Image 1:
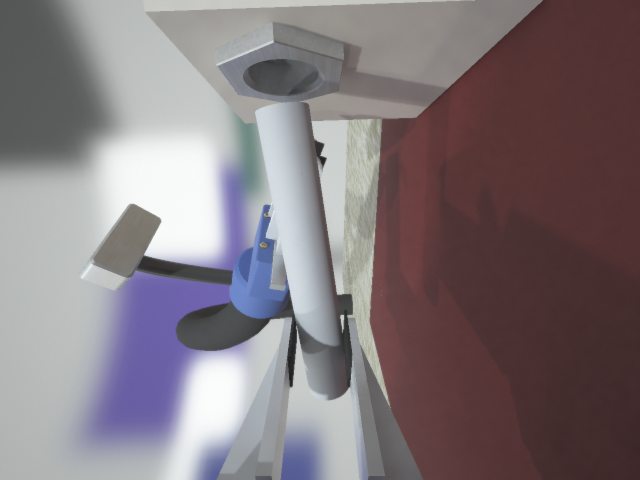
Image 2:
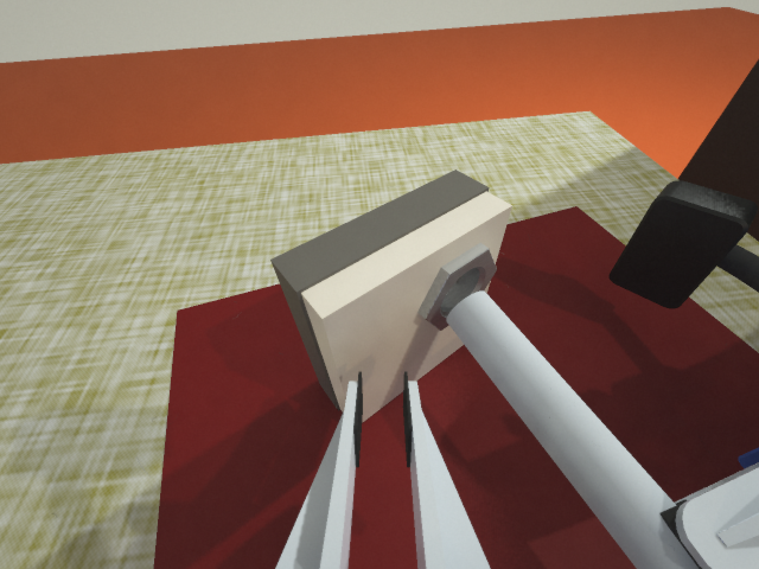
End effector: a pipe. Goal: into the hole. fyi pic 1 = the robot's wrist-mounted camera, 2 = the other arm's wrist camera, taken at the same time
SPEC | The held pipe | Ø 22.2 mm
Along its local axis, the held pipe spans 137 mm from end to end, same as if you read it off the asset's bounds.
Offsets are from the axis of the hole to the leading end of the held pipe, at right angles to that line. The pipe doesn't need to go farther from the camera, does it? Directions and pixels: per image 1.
No, it doesn't.
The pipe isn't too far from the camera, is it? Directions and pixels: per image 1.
Yes, it is.
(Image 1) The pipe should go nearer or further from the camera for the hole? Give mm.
Nearer, 7 mm.
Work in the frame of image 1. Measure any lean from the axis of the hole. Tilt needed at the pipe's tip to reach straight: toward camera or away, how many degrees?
Away, 7.1°
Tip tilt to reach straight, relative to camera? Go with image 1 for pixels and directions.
7.1° away from the camera.
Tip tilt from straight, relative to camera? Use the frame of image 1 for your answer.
7.1° toward the camera.
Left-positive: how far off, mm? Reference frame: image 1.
1 mm
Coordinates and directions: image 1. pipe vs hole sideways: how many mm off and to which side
1 mm, left
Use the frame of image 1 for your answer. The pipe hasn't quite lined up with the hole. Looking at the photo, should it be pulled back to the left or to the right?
It should be pulled back to the right.
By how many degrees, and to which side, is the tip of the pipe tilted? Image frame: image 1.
7.6° to the left
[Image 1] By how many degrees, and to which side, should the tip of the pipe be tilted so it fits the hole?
7.6° to the right
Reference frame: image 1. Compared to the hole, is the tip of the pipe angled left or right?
Left.
